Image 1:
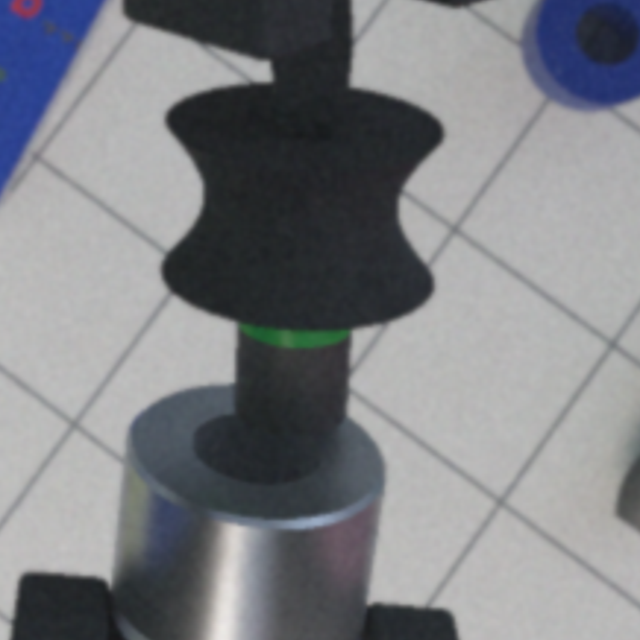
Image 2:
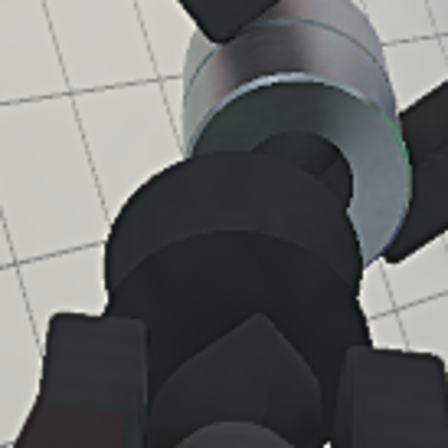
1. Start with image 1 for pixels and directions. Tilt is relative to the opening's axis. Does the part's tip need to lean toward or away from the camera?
It needs to lean away from the camera.
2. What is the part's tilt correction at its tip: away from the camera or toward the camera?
The tip needs 3° away from the camera.
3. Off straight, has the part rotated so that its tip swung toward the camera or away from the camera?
Toward the camera
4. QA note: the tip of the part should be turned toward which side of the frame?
Left
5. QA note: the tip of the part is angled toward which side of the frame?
Right
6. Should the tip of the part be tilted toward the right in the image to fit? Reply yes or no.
no
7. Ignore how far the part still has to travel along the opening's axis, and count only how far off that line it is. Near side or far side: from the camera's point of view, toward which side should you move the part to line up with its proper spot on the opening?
Near side
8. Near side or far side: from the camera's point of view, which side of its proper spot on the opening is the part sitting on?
Far side
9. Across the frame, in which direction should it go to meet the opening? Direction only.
left
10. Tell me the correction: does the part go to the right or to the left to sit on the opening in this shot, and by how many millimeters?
To the left, 1.9 millimeters
